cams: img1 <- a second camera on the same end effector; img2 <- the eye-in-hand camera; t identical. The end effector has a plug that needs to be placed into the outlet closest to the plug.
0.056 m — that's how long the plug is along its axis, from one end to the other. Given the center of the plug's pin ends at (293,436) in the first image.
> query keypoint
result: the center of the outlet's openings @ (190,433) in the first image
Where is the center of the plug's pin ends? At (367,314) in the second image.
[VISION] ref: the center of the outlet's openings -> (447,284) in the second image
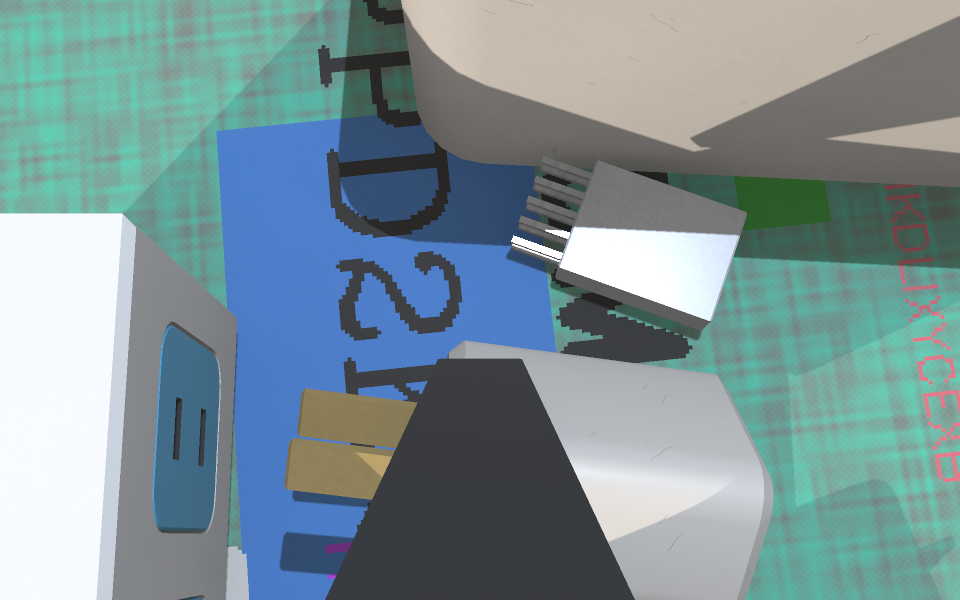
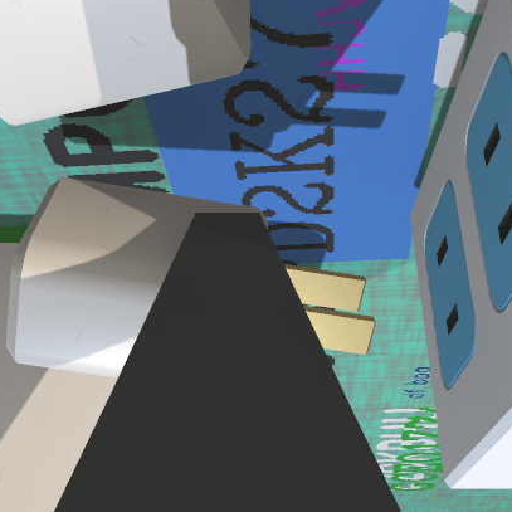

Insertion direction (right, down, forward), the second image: [1.00, 0.00, 0.00]
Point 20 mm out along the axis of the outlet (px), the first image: (344,433)
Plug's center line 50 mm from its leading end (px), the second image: (68,268)
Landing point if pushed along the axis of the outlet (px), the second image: (453,314)
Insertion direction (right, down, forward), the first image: [-1.00, 0.00, 0.00]
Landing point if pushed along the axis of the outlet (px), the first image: (178,436)
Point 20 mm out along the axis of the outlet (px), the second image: (329,284)

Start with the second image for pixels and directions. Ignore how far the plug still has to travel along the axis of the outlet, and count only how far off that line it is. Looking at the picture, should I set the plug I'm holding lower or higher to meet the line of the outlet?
higher

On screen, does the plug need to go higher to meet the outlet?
Yes

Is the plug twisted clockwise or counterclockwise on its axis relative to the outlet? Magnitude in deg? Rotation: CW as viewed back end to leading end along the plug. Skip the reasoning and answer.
Counterclockwise, 35°

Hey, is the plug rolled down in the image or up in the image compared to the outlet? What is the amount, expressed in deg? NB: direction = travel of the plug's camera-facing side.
Up, 35°
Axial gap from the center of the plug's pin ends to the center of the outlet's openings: 14 mm
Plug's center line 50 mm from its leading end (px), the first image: (684,485)
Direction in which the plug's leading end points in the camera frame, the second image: [0.99, 0.16, 0.04]

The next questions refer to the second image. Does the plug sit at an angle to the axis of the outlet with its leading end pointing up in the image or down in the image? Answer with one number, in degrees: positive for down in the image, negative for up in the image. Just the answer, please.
9

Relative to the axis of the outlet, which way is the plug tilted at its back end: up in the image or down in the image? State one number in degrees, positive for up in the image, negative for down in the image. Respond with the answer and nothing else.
9

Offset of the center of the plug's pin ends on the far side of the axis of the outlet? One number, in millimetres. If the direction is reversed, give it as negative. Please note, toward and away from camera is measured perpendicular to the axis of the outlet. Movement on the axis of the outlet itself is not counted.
-3

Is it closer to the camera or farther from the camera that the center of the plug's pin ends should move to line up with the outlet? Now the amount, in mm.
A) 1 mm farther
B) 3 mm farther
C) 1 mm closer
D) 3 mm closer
B
